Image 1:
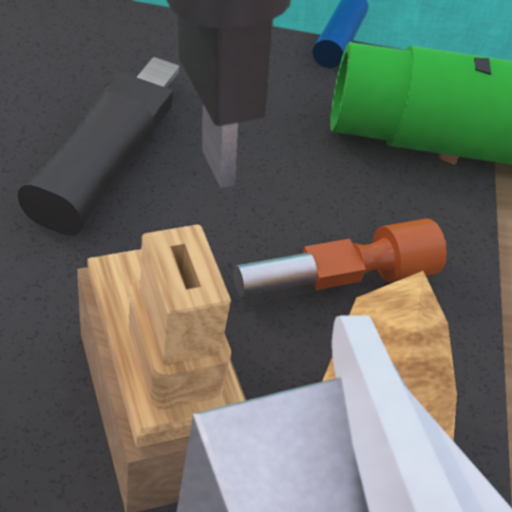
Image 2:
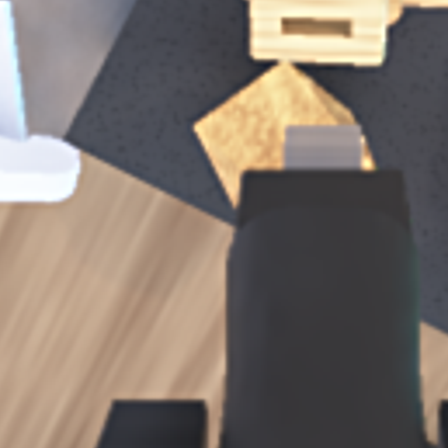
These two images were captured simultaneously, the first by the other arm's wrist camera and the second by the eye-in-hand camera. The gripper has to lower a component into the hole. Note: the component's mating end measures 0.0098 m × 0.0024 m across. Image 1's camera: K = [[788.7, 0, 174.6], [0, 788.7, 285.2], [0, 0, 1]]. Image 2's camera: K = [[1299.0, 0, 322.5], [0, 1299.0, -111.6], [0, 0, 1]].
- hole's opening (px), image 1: (185, 266)
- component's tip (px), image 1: (218, 168)
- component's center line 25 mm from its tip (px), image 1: (221, 27)
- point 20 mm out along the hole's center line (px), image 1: (194, 186)
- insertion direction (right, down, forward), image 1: [-0.06, 0.61, 0.79]
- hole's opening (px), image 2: (316, 27)
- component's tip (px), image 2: (322, 133)
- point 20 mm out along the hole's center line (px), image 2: (300, 98)
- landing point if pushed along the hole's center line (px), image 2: (336, 58)
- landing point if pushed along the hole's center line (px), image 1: (206, 249)

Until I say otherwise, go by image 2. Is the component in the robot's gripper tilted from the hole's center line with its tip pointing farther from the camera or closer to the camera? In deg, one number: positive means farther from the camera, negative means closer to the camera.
+4

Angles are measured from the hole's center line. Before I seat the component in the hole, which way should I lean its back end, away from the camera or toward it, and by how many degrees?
Away from the camera, by 4 degrees.

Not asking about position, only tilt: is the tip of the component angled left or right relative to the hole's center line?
left

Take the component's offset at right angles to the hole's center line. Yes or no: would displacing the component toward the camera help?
Yes

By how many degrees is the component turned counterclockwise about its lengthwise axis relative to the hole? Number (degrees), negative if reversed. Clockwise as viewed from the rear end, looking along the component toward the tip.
0

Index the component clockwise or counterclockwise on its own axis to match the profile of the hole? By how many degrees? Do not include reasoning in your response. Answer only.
0°

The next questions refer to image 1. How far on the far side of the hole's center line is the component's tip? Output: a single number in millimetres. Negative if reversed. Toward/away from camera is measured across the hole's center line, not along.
+4.5

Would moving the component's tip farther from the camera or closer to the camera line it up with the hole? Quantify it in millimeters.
closer, 4.5 mm

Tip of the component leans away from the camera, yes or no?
No

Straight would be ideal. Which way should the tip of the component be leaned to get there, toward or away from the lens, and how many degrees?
Away from the lens, 4°
